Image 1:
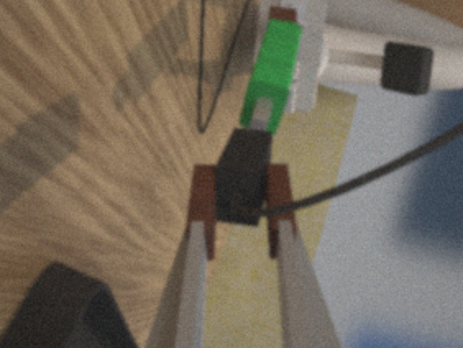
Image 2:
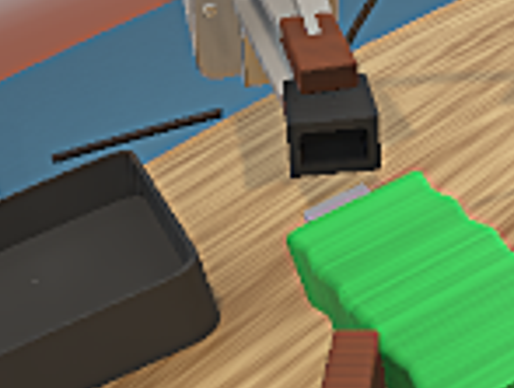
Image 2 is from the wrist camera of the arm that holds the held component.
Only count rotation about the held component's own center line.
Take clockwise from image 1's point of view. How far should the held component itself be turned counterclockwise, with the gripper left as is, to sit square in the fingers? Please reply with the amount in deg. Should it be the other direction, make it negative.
+11
